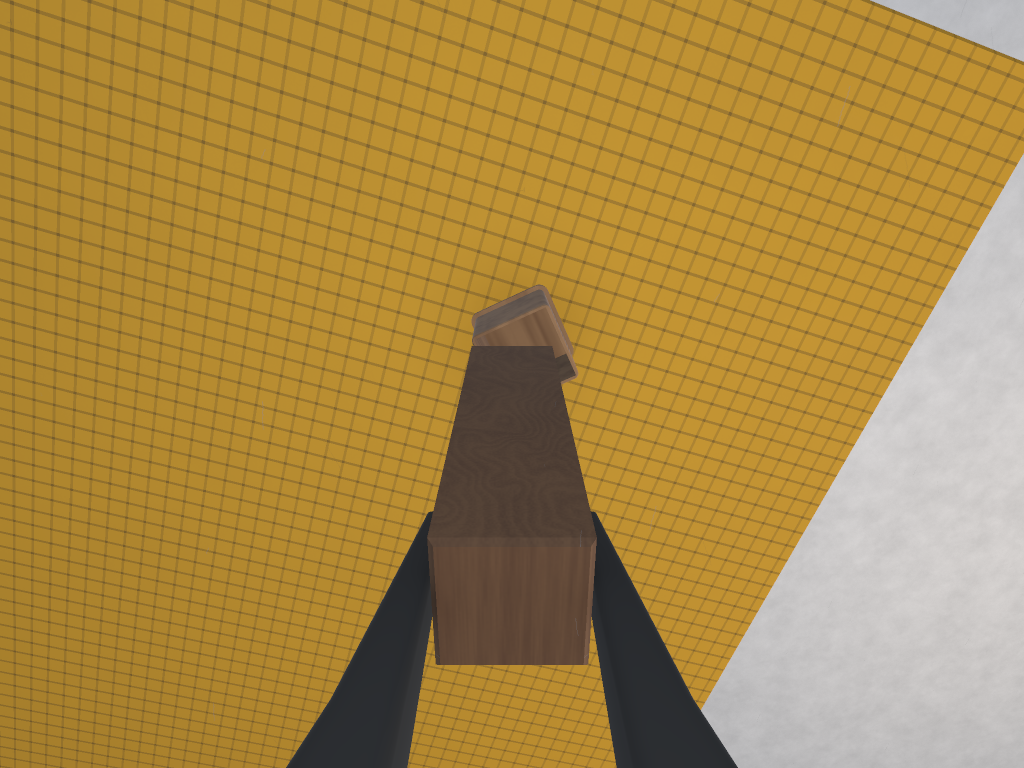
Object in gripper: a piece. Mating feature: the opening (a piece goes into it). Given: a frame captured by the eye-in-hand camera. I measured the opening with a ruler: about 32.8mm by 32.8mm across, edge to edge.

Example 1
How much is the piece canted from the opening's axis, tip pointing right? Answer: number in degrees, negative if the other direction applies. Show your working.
Tip at (511, 382)
50 mm back along its center line: (511, 436)
If it were straight, that would be at (514, 435)
The difference has a component of 2.5 px left
At about 3.04 px/mm, that's 2.5 / 3.04 = 0.8 mm
Its rear end leans asin(0.8 / 50) = 1° that way, so its tip points right
Answer: 1
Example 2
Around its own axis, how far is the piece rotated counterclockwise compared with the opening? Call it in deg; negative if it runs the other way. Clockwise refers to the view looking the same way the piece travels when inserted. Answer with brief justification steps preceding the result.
Across its tip, its midline runs from (475, 382) to (548, 382)
Matched to the opening, that would run from (479, 396) to (545, 368)
So it's rolled about 25° clockwise
Answer: -25
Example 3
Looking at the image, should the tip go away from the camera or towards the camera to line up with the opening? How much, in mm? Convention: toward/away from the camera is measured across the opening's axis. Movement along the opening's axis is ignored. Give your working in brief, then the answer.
Tip at (511, 382), opening at (525, 357)
Gap along the axis ≈ 10.1 mm
Pushed straight in, it lands at (511, 374)
Its miss has a component of 15.4 px away from the camera
Scale that way ≈ 2.21 px/mm
Offset = 15.4 / 2.21 = 7.0 mm
Answer: towards, 7.0 mm
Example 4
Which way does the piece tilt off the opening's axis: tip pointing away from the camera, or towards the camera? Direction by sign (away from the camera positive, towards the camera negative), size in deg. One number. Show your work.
Tip at (511, 382)
50 mm back along its center line: (511, 436)
If it were straight, that would be at (514, 435)
The difference has a component of 1.6 px away from the camera
At about 2.75 px/mm, that's 1.6 / 2.75 = 0.6 mm
Its rear end leans asin(0.6 / 50) = 1° that way, so its tip points towards the camera
Answer: -1
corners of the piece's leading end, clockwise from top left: (474, 347), (549, 347), (547, 415), (476, 415)
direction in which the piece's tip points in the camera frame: [0.00, -0.36, 0.93]
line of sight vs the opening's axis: 18°
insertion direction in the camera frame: [-0.02, -0.35, 0.94]
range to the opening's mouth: 23.4 cm
